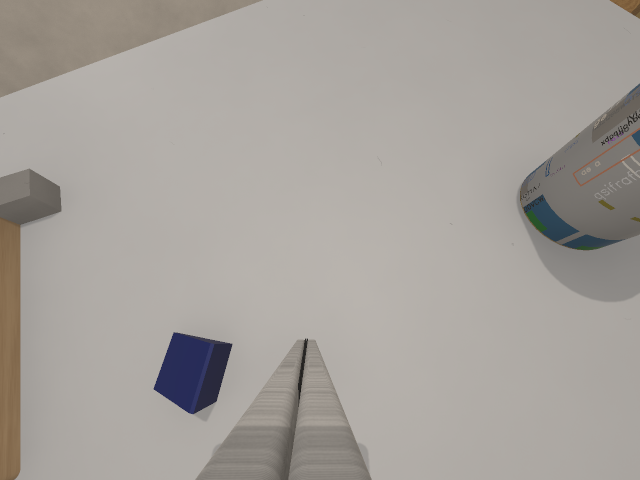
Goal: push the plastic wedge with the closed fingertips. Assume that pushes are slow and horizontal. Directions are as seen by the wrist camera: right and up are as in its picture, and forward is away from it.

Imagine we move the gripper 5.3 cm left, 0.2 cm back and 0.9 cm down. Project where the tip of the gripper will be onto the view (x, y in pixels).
[209, 368]

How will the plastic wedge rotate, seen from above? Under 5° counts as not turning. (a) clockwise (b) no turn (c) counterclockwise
b

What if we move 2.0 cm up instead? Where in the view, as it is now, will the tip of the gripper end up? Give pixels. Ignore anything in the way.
[306, 314]
